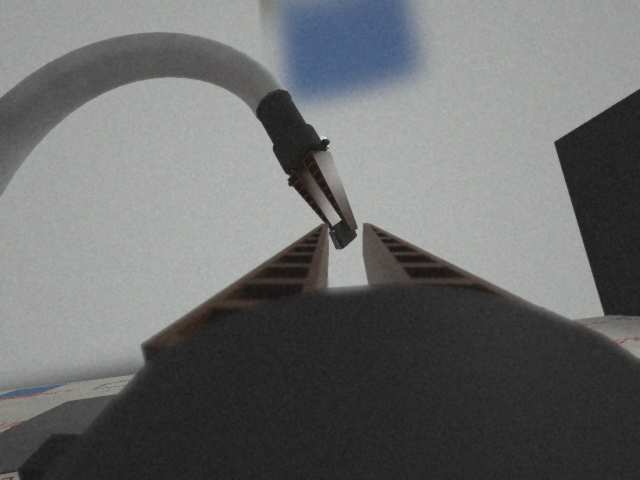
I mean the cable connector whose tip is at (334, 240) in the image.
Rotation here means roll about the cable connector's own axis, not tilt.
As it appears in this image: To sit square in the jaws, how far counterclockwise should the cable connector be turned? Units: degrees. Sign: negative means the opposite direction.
20
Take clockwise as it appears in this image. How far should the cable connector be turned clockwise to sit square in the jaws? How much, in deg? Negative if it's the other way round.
-20
